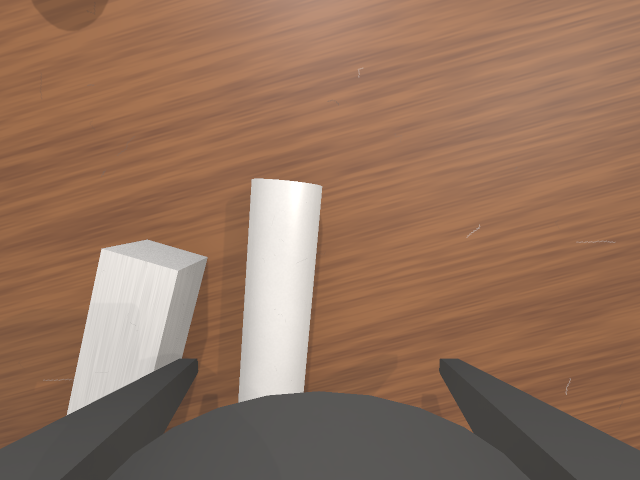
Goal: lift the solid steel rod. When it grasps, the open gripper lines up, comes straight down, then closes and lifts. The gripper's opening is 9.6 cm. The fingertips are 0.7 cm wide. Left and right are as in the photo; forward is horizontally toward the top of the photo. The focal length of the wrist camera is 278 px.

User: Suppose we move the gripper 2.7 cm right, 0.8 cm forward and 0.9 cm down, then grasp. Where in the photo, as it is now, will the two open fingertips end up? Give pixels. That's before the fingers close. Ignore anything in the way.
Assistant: (269, 336) and (495, 336)

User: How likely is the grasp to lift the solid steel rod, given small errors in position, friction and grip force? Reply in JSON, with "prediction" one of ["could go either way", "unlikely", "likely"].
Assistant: {"prediction": "unlikely"}
